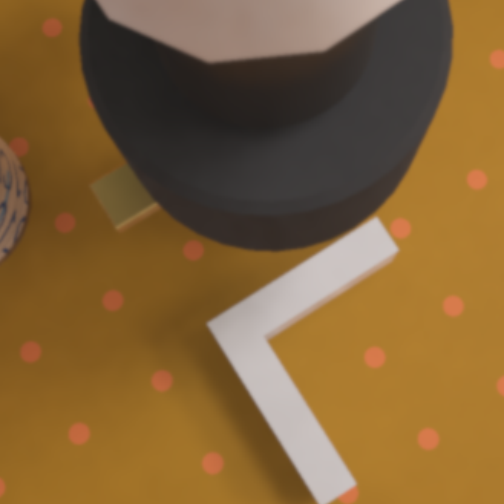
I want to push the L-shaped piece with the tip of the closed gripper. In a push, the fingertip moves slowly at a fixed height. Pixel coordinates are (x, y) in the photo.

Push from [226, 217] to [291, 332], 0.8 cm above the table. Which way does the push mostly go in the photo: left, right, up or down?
down

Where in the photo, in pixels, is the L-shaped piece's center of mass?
[298, 349]

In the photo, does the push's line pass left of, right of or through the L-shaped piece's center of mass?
Through it

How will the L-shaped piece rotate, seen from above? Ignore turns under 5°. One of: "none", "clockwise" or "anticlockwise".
none
